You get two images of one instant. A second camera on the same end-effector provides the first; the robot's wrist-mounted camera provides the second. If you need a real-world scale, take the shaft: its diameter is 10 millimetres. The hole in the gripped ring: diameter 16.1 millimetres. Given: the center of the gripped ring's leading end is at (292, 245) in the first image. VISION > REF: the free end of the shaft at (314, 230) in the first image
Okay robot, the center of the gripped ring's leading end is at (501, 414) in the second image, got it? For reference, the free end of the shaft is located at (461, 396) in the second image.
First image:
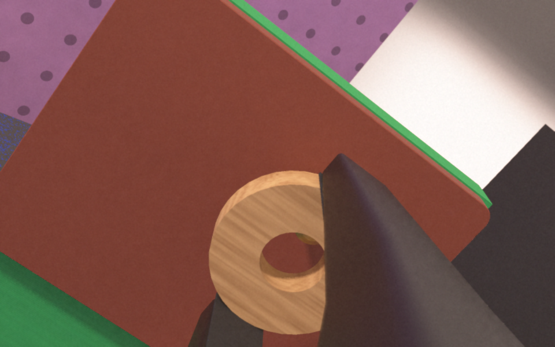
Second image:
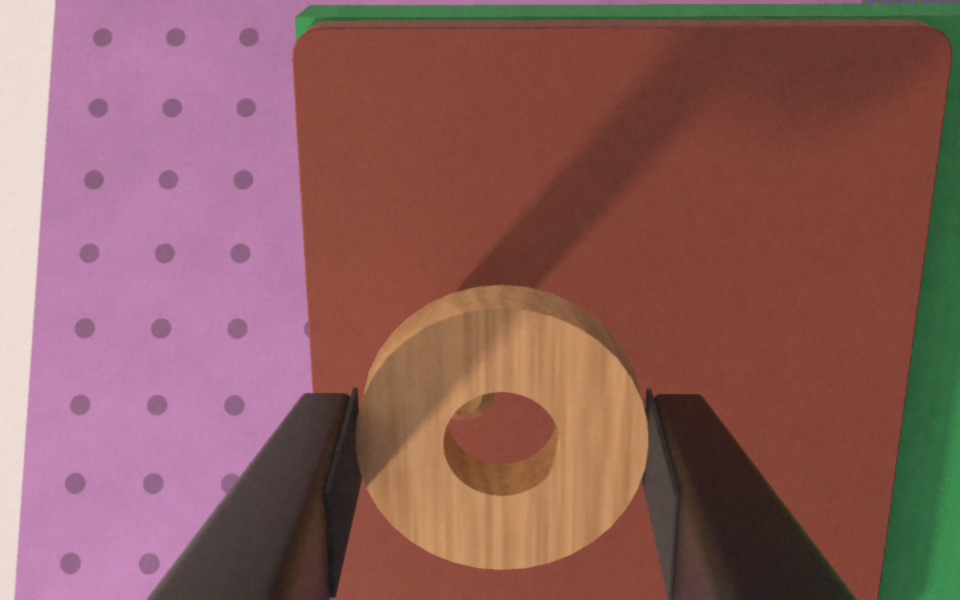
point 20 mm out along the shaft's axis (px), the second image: (456, 462)
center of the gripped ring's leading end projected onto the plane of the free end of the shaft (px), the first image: (292, 242)
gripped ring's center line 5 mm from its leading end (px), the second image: (501, 430)
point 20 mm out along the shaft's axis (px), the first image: (316, 269)
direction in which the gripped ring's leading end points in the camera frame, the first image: [0.02, -0.36, 0.93]
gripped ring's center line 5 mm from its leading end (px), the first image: (292, 254)

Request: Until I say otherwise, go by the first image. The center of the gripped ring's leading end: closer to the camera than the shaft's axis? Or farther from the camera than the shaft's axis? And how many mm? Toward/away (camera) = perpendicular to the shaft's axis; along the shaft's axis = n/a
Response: farther, 3.0 mm

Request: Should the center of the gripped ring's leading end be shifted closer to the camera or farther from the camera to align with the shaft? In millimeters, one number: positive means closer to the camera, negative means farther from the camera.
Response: 3.0
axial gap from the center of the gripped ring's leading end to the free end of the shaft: 1.6 mm
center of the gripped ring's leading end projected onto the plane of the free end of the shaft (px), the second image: (501, 409)
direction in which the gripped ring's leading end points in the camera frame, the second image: [0.02, -0.36, 0.93]

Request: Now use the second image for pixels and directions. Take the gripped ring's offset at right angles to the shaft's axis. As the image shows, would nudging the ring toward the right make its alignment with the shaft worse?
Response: Yes

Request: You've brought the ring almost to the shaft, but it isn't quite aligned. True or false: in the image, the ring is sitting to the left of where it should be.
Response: False
